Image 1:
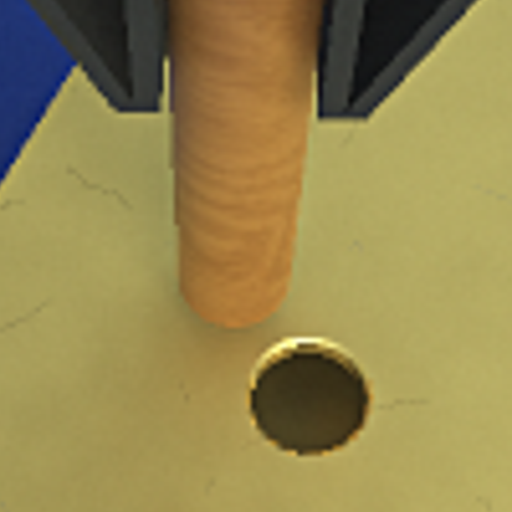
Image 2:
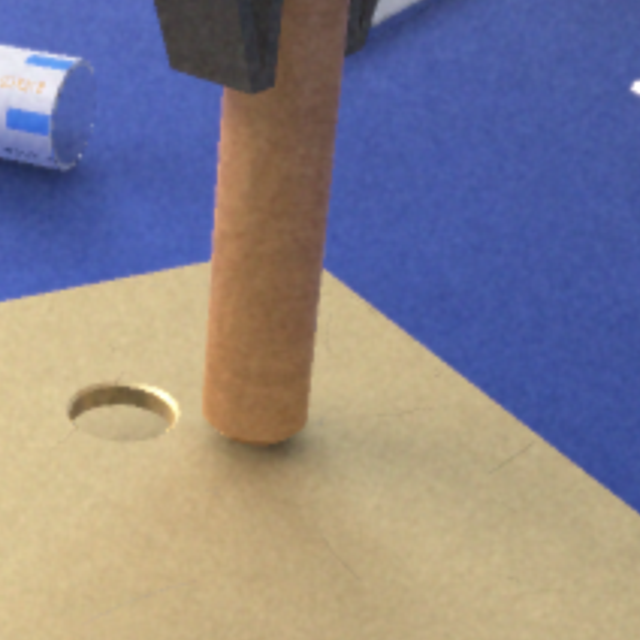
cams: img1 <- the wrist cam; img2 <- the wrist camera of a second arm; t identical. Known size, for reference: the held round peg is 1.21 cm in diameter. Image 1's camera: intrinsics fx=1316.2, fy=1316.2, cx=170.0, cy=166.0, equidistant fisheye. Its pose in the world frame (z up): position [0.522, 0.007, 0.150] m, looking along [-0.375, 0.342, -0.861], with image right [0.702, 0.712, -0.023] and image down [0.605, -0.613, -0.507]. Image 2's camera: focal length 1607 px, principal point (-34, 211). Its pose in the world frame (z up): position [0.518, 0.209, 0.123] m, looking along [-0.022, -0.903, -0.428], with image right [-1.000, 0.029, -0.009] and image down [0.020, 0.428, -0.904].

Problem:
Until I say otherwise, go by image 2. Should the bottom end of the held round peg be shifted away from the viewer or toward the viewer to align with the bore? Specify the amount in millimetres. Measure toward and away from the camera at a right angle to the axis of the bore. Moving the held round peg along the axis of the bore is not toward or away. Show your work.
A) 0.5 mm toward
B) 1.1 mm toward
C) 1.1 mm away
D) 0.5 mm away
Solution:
Image 2: bottom at (253, 424), bore at (122, 410)
Image 1: bottom at (233, 282), bore at (309, 395)
Let g be the gap along the axis, d the offset away from image 2's camera, and s the offset to the right in image 2
s ≈ 15.2 mm
In image 2 it looks -0.8 mm out along the axis: 0.85 g + 0.53 d - 0.03 s = -0.8
In image 1 it looks 10.4 mm out along the axis: 0.36 g - 0.69 d + 0.63 s = 10.4
Solving: g = 0.3 mm, d = -1.1 mm
Final answer: C

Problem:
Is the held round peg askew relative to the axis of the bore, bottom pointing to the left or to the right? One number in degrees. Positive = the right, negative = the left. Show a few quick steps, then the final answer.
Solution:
Bottom at (253, 424)
30 mm back along its center line: (273, 188)
If it were straight, that would be at (272, 188)
The difference has a component of 1.2 px to the right
At about 9.44 px/mm, that's 1.2 / 9.44 = 0.1 mm
Its upper end leans asin(0.1 / 30) = 0° that way
Final answer: 0
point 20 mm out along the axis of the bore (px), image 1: (325, 318)
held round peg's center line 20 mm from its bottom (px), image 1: (237, 190)
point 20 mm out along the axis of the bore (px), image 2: (128, 259)
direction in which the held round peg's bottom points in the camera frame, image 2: [0.00, 0.90, 0.43]
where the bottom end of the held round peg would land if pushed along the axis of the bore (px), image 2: (253, 425)
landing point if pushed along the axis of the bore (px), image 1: (233, 282)
